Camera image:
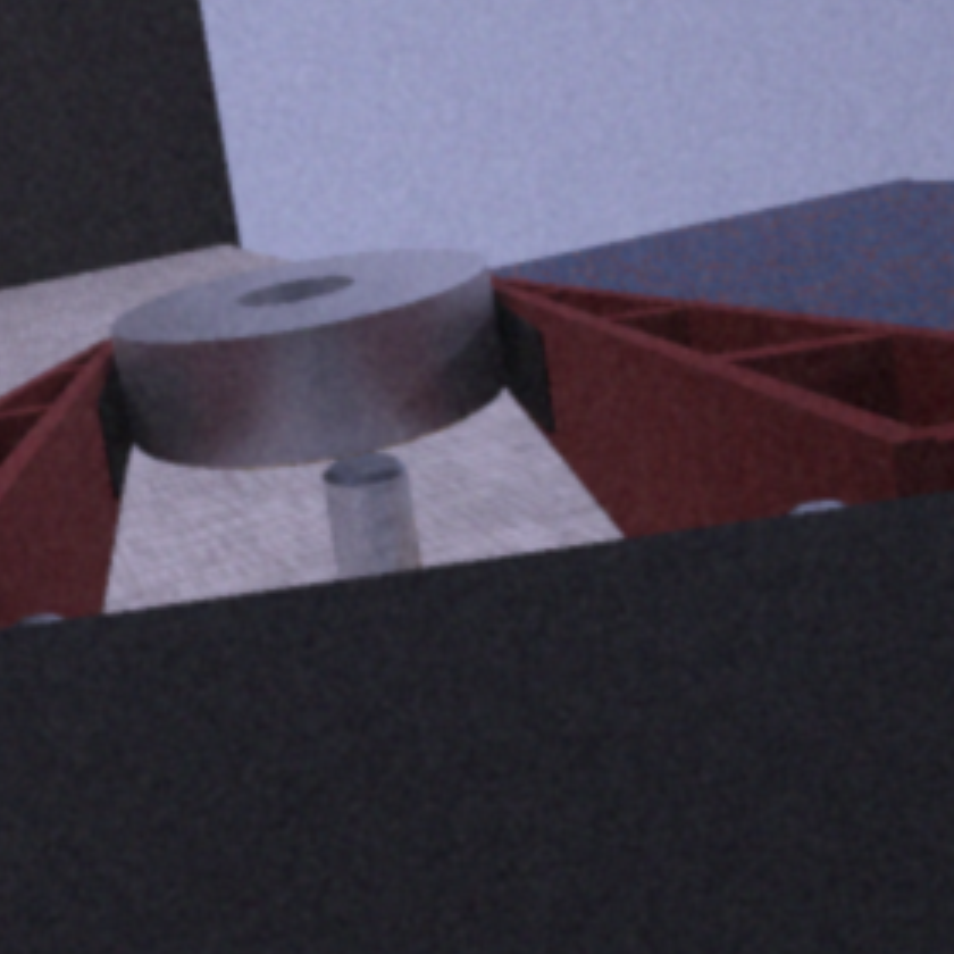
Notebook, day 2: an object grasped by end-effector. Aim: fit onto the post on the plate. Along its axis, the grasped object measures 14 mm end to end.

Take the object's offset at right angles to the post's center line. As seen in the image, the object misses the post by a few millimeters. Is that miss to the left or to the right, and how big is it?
To the left, 4.4 mm
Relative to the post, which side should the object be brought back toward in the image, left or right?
Right
